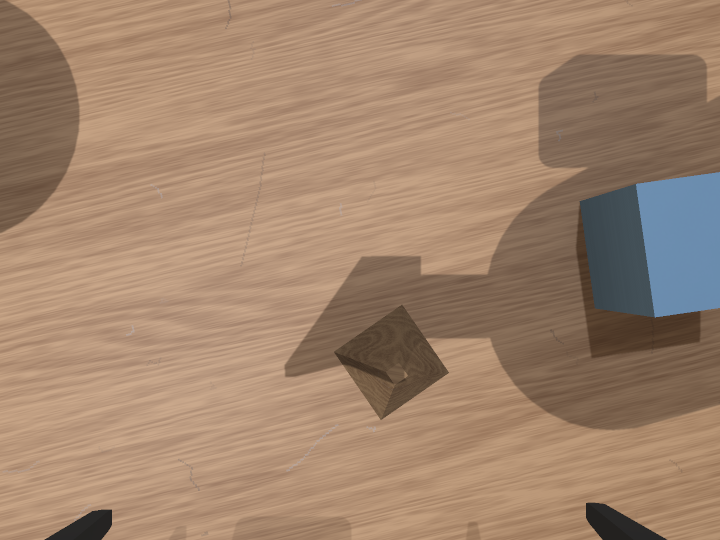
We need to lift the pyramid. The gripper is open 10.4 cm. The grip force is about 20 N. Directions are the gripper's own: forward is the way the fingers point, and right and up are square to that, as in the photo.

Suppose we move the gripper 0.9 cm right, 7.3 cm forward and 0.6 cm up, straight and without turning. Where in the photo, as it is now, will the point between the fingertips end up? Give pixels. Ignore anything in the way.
[376, 406]

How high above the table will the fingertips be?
2.1 cm

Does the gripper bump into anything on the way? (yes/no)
no

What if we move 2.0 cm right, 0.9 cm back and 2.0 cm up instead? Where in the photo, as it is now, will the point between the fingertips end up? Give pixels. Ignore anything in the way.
[450, 432]

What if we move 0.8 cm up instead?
[350, 477]

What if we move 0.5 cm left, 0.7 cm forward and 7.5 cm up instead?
[325, 177]

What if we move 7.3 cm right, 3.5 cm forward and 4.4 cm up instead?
[603, 302]

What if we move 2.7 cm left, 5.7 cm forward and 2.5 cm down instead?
[267, 515]
